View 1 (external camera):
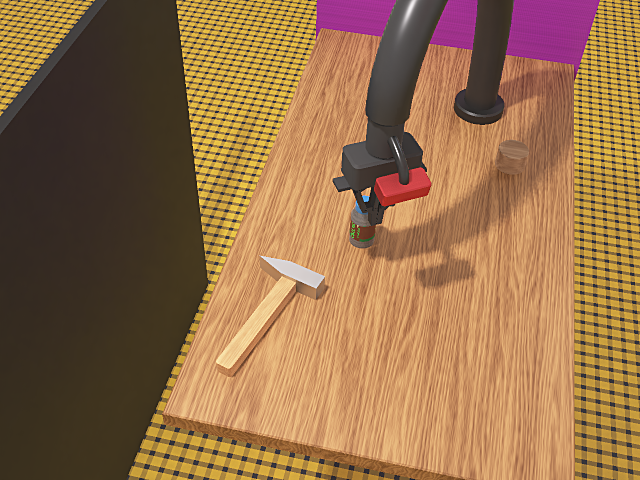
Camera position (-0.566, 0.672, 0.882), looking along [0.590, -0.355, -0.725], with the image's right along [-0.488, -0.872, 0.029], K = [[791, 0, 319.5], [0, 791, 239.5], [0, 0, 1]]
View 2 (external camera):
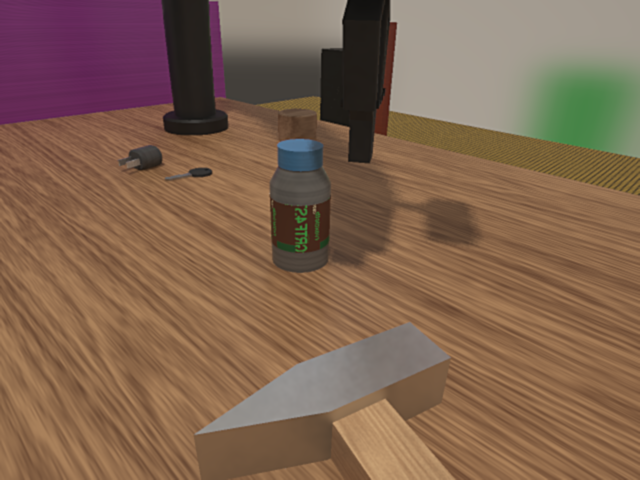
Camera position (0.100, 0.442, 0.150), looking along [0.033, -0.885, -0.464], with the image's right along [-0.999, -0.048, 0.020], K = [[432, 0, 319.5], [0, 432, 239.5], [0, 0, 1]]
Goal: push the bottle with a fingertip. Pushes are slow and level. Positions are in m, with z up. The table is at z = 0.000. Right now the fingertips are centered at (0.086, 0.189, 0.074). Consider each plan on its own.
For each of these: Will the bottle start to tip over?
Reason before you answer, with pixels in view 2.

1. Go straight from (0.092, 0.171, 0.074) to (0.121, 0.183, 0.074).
Center of mass: (300, 210)
Path: (351, 149) to (302, 152)
The push is 0.074 m up, and the edge of the base is 0.019 m past the center of mass.
Tipping takes table friction over about 0.3, and most tables have more.
Answer: Yes.

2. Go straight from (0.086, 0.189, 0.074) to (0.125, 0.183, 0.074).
Center of mass: (300, 210)
Path: (360, 158) to (296, 153)
The push is 0.074 m up, and the edge of the base is 0.019 m past the center of mass.
Tipping takes table friction over about 0.3, and most tables have more.
Answer: Yes.
